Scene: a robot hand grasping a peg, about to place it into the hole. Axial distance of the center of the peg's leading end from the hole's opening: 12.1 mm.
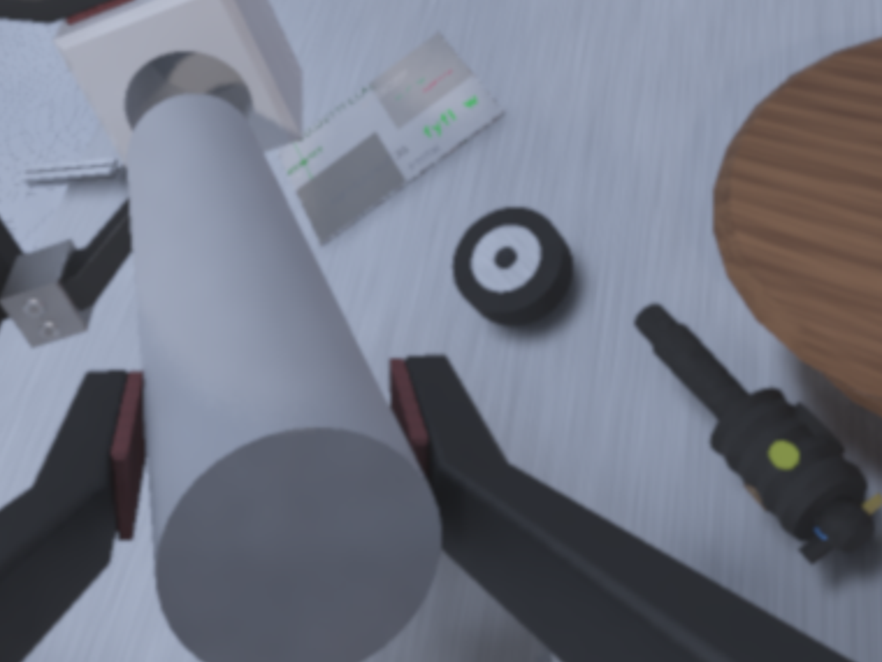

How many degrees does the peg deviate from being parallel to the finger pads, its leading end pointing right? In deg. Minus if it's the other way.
-8
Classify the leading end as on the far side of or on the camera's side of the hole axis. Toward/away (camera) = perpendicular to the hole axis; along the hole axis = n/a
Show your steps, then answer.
Leading end at (192, 156), hole at (188, 108)
Gap along the axis ≈ 12.1 mm
Pushed straight in, it lands at (198, 126)
Its miss has a component of 15.7 px away from the camera
Scale that way ≈ 3.89 px/mm
Offset = 15.7 / 3.89 = 4.0 mm
Answer: Far side
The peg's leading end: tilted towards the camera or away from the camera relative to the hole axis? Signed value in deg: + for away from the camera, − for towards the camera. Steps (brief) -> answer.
Leading end at (192, 156)
50 mm back along its center line: (220, 257)
If it were straight, that would be at (160, 325)
The difference has a component of 67.2 px towards the camera
At about 4.83 px/mm, that's 67.2 / 4.83 = 13.9 mm
Its back end leans asin(13.9 / 50) = 16° that way, so its leading end points away from the camera
Answer: 16
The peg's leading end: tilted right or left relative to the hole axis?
Left
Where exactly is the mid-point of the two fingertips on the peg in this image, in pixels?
(268, 400)
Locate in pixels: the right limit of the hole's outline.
(252, 121)
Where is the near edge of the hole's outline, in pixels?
(200, 52)
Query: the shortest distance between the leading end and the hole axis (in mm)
4.9
